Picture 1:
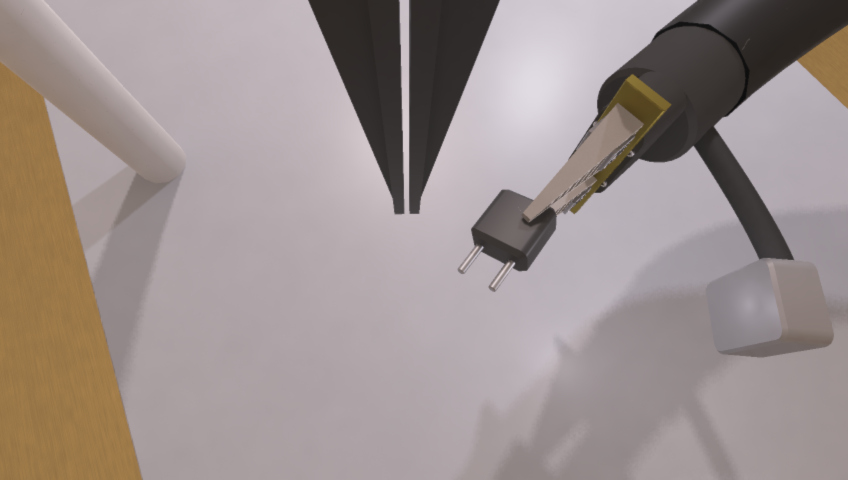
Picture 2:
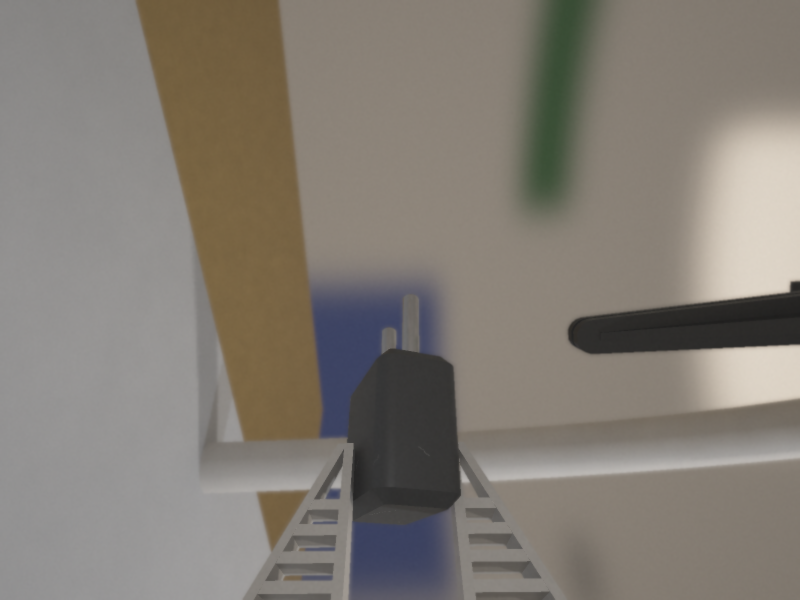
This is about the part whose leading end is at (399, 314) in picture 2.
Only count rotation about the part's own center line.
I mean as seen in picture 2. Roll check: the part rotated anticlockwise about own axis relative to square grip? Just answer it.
No

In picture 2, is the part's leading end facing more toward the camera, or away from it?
Away
